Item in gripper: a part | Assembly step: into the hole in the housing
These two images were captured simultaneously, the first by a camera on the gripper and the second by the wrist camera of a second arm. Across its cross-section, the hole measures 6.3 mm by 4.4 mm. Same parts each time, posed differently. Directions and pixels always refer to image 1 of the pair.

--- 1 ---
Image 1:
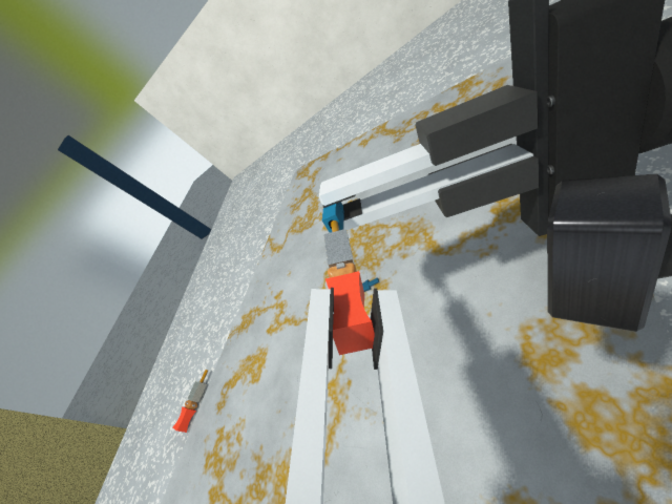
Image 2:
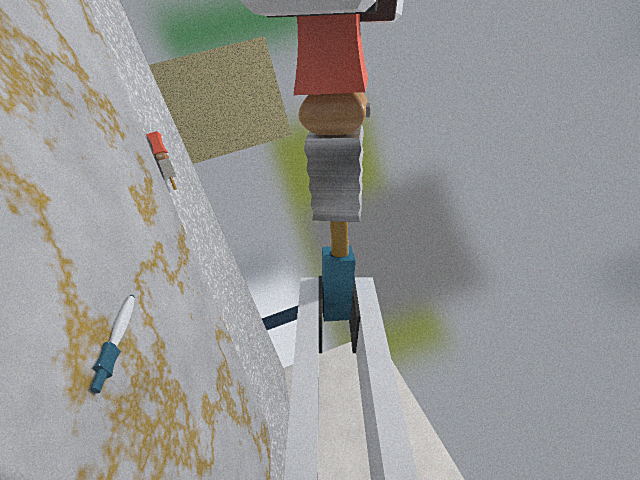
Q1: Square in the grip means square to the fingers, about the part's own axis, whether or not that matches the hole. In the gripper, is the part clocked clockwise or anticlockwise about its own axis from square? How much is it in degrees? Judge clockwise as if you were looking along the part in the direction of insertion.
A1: Anticlockwise, 13 degrees
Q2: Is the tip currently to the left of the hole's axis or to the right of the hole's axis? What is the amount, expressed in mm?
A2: Right, 0.9 mm
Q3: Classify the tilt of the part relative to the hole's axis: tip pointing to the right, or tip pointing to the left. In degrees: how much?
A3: Left, 6 degrees
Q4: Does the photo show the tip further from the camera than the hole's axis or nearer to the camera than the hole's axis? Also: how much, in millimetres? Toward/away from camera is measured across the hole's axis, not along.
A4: Nearer, 0.9 mm
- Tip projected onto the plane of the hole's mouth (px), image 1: [334, 223]

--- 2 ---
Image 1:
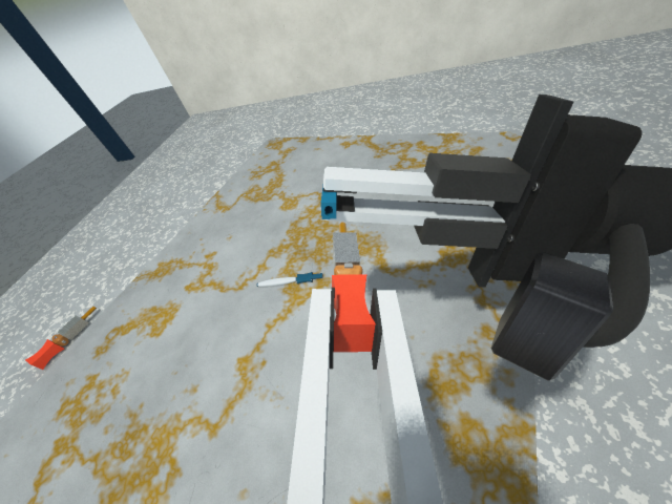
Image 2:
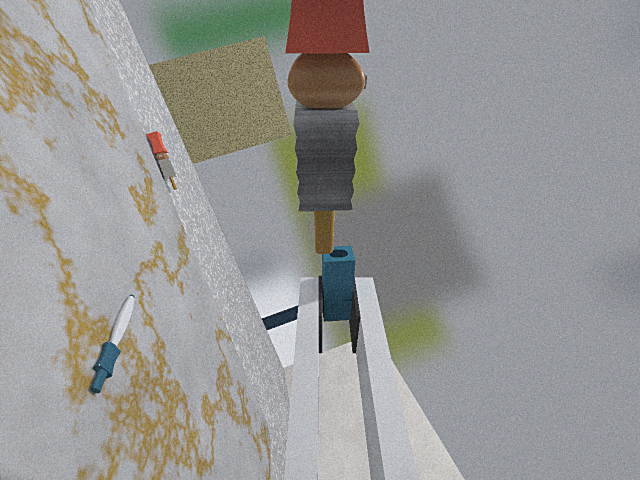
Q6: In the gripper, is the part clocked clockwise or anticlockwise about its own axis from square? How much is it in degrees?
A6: 0 degrees
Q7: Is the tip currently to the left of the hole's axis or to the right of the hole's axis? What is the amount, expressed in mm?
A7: Right, 7.8 mm
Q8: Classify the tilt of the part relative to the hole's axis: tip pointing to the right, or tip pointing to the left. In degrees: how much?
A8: Left, 3 degrees
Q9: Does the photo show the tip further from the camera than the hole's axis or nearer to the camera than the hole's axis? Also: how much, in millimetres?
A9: Further, 5.2 mm
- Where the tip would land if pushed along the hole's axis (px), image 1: [342, 219]

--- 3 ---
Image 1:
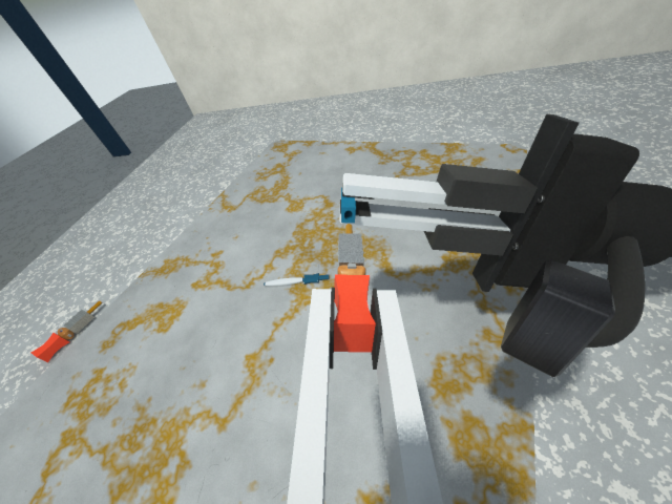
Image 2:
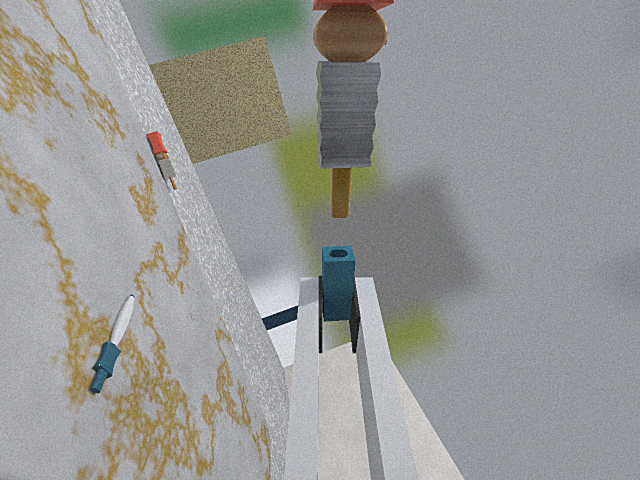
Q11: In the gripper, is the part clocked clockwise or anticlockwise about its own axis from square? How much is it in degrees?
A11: 0 degrees
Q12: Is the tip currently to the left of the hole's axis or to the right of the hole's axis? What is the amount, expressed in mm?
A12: 0.0 mm
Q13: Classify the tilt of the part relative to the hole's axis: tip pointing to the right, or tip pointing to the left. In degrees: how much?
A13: 0 degrees
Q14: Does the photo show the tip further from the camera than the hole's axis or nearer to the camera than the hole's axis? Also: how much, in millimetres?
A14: 0.0 mm
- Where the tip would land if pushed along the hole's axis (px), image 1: [348, 215]

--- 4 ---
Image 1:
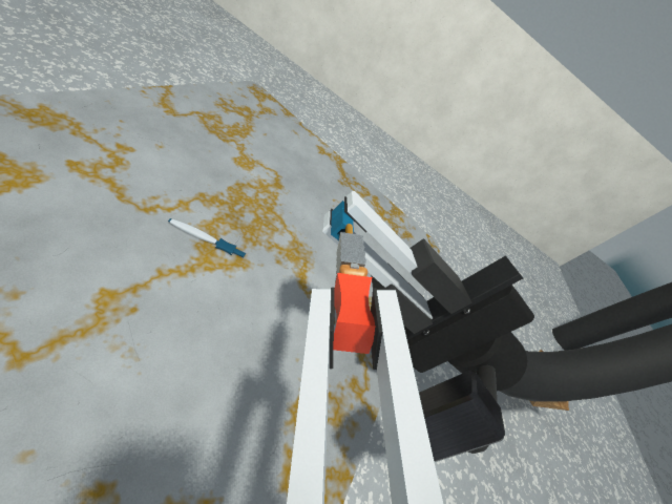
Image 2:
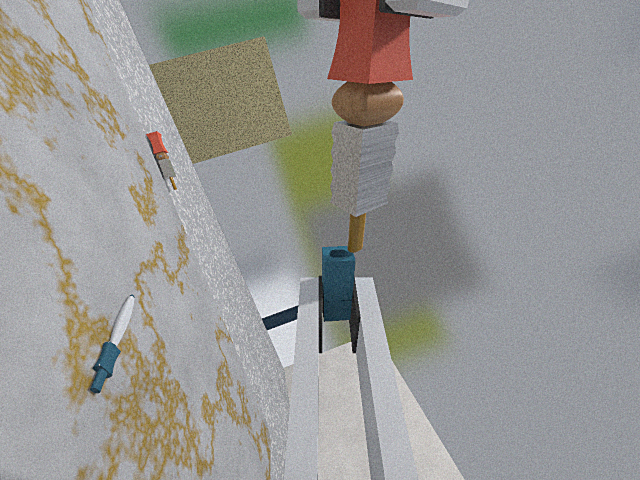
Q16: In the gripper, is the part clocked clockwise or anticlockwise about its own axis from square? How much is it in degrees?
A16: Clockwise, 8 degrees
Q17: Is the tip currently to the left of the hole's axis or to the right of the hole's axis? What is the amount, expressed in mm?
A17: Right, 3.7 mm
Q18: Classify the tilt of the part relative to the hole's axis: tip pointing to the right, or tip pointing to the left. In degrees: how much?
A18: 0 degrees
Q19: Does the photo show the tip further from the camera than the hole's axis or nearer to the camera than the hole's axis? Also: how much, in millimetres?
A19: Nearer, 4.1 mm
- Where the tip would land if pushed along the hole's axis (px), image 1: [348, 226]

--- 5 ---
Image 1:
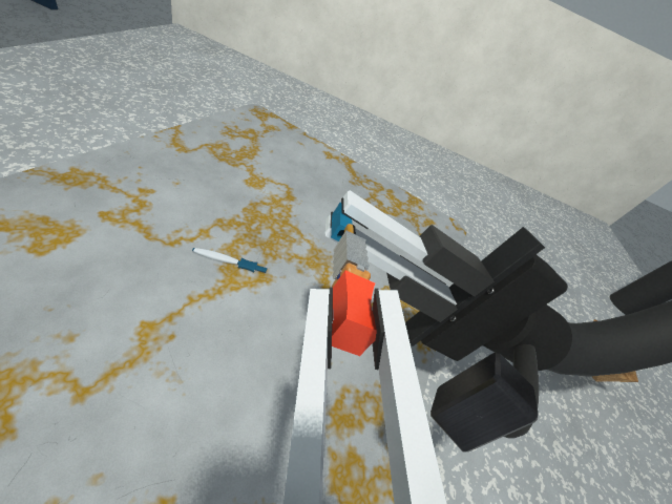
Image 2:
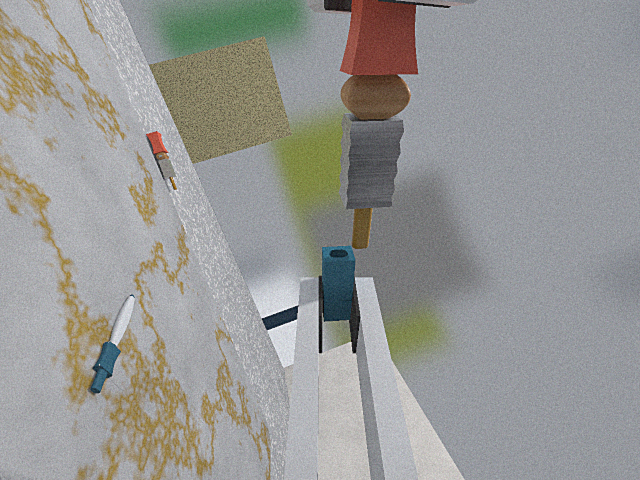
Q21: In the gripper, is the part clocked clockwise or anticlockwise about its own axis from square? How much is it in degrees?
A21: Clockwise, 28 degrees
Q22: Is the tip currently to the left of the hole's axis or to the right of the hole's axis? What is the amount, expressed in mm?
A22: Right, 3.9 mm
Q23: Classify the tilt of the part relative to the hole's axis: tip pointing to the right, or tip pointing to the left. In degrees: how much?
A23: 0 degrees
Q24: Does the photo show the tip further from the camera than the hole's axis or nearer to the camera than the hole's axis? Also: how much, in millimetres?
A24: Nearer, 5.7 mm
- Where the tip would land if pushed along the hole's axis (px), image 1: [348, 225]

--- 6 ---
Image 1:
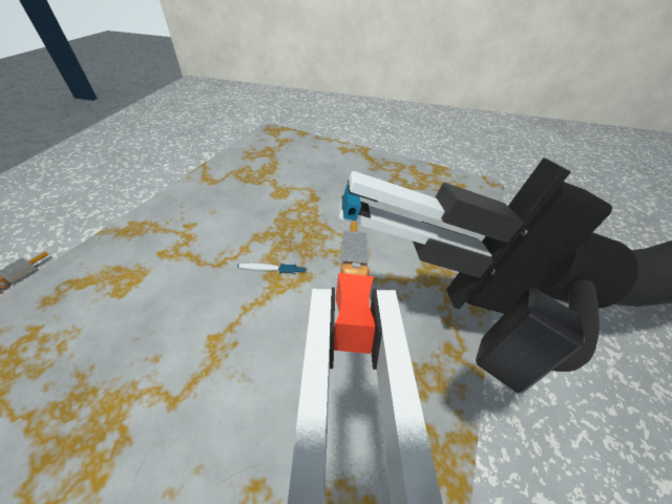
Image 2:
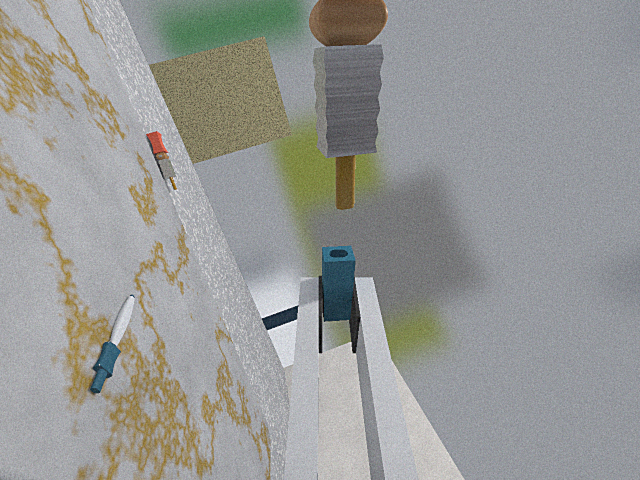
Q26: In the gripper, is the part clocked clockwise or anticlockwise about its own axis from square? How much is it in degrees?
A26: Clockwise, 4 degrees
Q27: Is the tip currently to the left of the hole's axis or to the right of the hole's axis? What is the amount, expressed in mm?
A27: Right, 0.4 mm
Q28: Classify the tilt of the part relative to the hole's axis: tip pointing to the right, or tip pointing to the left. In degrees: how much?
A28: Right, 2 degrees
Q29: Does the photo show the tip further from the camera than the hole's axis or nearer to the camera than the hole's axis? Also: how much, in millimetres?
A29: Nearer, 1.3 mm
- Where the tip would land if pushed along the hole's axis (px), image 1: [352, 210]
